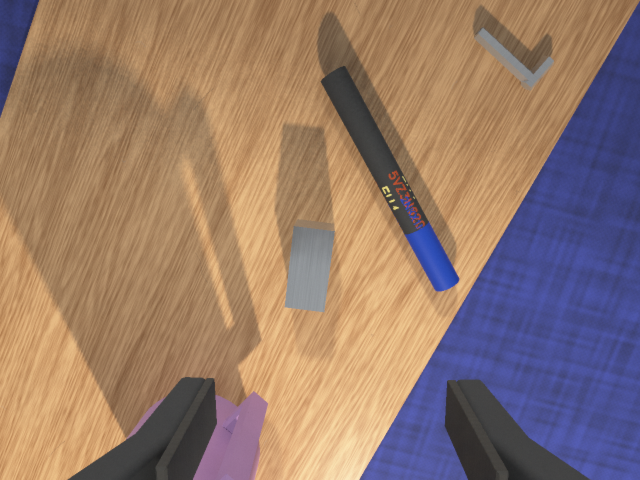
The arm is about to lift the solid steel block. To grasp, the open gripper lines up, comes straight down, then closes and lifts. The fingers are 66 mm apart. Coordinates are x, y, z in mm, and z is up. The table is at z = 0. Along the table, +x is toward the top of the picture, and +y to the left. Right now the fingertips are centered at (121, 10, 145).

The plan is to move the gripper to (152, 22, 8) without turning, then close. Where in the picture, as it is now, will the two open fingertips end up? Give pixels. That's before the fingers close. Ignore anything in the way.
(255, 226) and (365, 226)

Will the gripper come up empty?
No.
